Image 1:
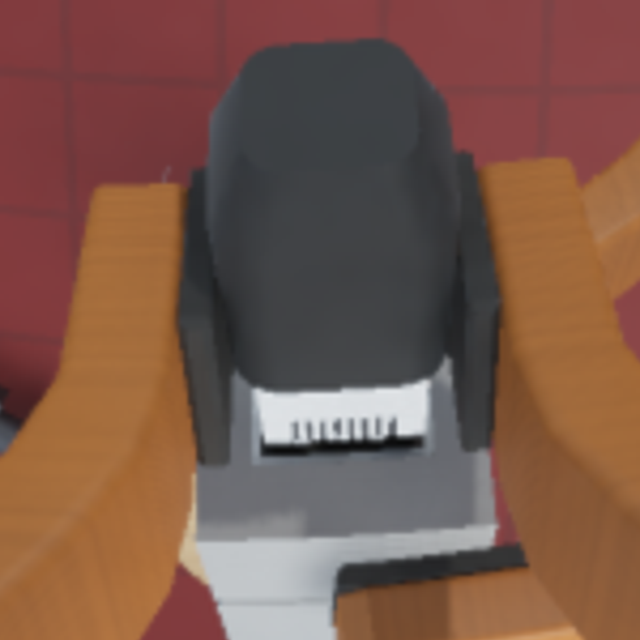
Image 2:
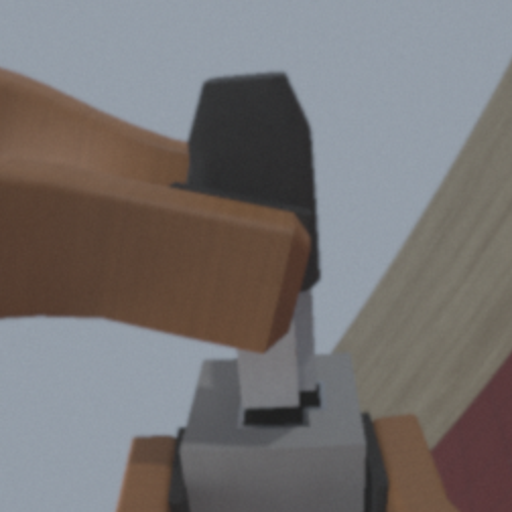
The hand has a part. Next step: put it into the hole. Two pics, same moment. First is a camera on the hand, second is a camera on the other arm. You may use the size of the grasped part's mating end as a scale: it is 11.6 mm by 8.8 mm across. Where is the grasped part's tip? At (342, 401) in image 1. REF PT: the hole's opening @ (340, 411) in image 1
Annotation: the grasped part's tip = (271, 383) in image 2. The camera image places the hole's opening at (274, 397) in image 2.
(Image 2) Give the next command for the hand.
It's lined up and straight, so guide it straight in.

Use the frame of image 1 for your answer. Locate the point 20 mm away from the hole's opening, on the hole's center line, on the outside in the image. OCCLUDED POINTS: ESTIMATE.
(334, 286)

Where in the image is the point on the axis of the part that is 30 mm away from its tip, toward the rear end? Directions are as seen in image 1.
(332, 184)

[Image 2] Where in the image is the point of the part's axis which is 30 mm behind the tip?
(252, 147)

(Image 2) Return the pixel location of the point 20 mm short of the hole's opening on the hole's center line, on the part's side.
(263, 251)

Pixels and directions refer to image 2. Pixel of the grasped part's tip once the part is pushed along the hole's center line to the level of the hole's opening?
(273, 398)

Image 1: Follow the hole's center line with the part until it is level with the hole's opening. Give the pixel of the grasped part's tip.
(343, 413)
